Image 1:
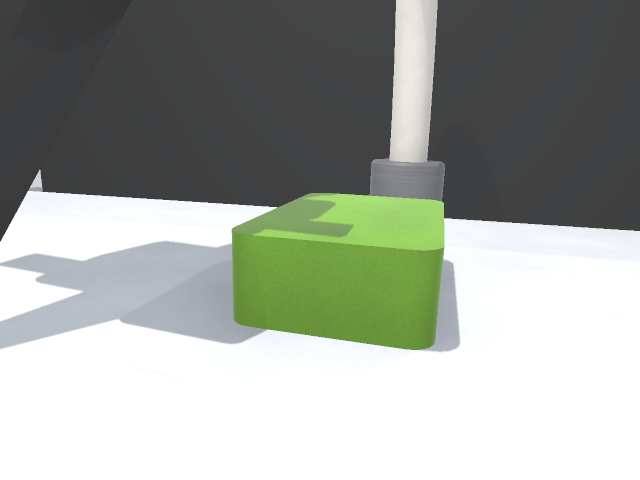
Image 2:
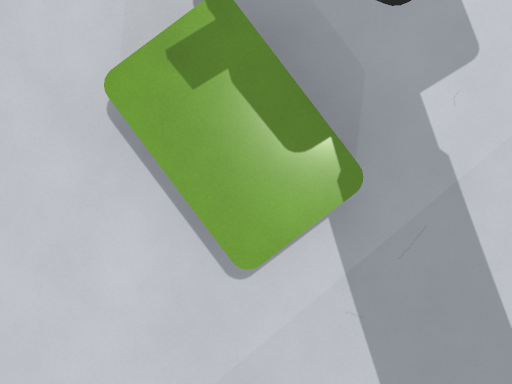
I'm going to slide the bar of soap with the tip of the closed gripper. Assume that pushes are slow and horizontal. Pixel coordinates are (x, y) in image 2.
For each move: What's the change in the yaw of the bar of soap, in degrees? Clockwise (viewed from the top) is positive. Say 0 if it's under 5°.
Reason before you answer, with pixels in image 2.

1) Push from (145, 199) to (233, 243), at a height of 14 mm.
Center of mass: (234, 134)
Looking along the push, its line passes 37 mm right of the center of mass.
Pushing on the right turns it counterclockwise.
Answer: -11
